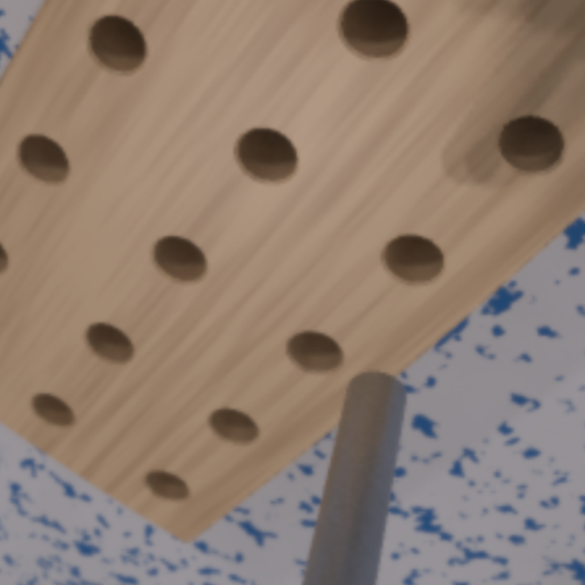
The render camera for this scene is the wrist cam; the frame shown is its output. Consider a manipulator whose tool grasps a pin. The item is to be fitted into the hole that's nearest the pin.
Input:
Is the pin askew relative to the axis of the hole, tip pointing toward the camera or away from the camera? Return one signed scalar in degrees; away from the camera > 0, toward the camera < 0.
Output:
+1

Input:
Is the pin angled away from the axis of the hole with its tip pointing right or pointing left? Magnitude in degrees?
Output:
Left, 3 deg

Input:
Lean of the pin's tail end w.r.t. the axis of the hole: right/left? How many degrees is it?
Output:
Right, 3 deg

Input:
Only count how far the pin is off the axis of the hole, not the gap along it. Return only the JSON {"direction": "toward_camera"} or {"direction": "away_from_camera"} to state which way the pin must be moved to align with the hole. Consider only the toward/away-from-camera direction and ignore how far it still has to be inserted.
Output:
{"direction": "away_from_camera"}

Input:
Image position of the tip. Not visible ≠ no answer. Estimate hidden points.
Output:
[377, 389]

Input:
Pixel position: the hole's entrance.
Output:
[413, 260]

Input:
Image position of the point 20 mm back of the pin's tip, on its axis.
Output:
[355, 504]

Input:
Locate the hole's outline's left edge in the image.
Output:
[384, 253]

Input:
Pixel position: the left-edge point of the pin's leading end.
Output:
[354, 383]

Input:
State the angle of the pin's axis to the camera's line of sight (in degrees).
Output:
45 deg

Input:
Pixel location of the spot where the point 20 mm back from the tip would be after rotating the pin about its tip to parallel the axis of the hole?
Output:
[345, 504]

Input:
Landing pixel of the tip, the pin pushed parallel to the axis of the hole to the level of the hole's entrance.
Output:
[413, 254]

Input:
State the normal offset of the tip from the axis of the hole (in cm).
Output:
0.12 cm
